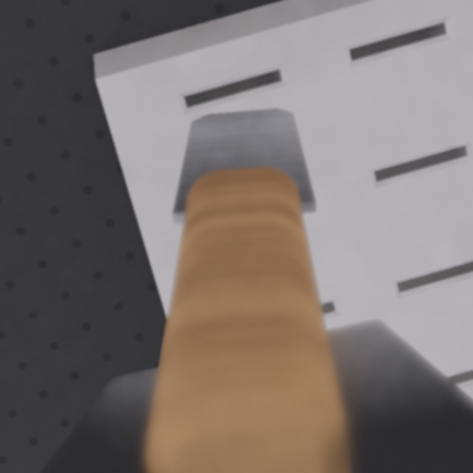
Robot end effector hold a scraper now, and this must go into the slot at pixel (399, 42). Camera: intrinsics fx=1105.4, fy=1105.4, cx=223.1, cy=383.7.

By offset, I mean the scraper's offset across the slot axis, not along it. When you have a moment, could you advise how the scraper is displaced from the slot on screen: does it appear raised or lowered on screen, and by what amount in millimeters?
Lowered, 11.5 mm
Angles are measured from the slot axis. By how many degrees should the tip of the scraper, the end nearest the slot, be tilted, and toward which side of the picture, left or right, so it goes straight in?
7° to the left
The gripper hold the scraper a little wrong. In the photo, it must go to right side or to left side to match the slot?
Right side
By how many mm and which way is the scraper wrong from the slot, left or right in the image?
31.8 mm left
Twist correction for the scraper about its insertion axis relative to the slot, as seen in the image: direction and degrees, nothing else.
counterclockwise 10°
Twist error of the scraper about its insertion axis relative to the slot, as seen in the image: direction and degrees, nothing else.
clockwise 10°
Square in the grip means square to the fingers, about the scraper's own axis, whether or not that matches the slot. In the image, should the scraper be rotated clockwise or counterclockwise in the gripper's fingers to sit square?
counterclockwise
